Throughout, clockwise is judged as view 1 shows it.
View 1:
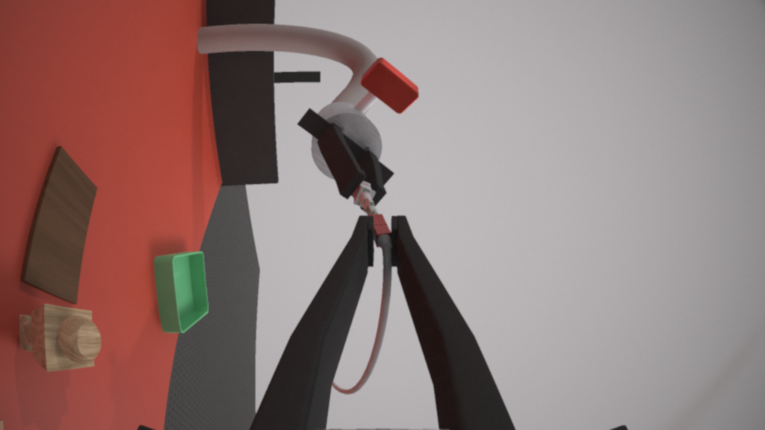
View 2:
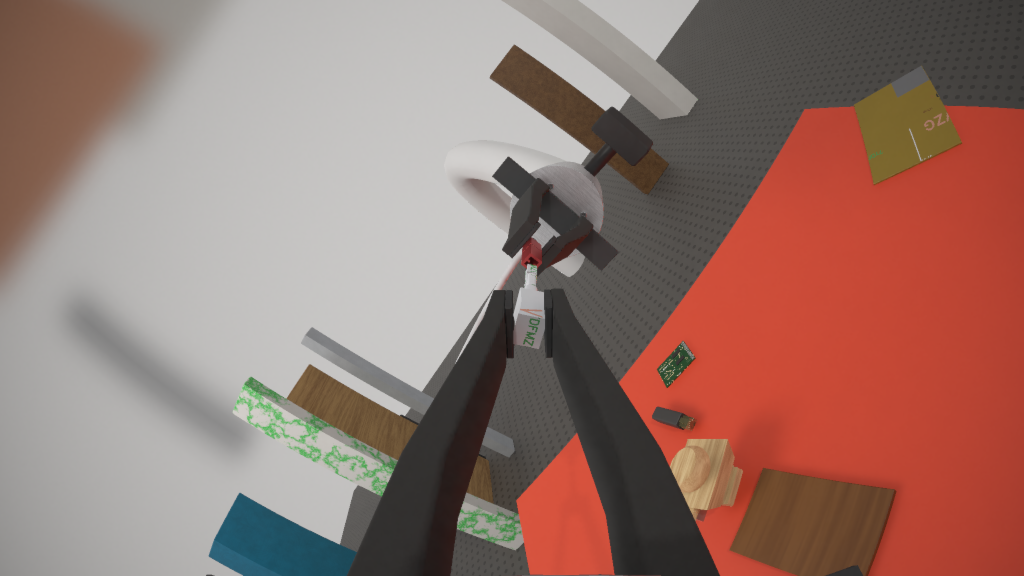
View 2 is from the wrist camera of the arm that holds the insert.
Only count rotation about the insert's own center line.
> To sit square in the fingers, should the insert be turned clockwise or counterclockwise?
Clockwise
